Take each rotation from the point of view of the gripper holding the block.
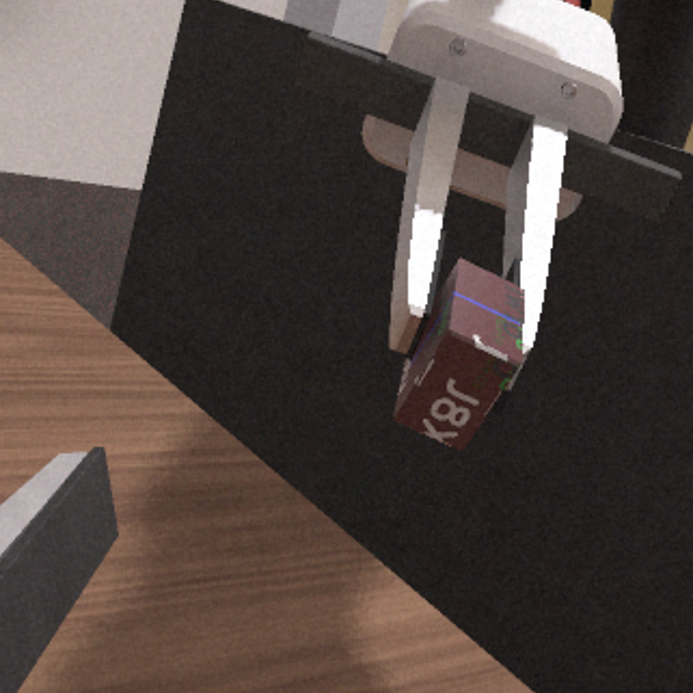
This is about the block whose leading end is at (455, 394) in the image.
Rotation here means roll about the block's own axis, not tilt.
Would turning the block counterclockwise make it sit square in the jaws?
no

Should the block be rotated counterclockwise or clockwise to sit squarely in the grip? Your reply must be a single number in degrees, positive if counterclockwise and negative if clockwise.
-7
